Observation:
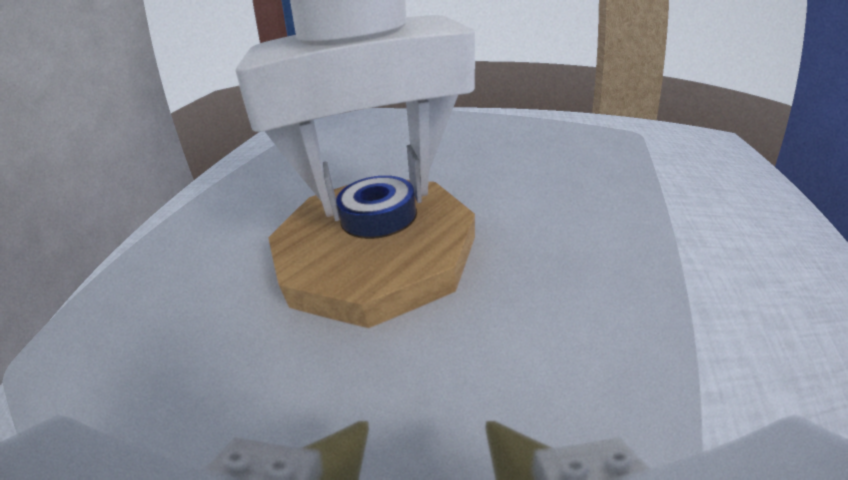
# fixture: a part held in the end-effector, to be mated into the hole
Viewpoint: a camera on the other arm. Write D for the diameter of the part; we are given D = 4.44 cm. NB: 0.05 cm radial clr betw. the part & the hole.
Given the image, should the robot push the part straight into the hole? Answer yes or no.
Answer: Yes. It's lined up and straight, so push it straight in.
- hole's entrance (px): (378, 215)
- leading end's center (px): (378, 213)
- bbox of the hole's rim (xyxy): [340, 196, 417, 238]
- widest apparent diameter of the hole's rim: 78 px
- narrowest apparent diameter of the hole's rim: 41 px
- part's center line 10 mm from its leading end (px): (375, 198)
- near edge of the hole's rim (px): (382, 237)
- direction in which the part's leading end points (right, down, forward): [0.08, 0.81, 0.59]
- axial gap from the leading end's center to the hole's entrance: 1 mm
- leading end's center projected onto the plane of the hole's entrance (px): (378, 215)
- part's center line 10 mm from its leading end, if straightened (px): (375, 198)
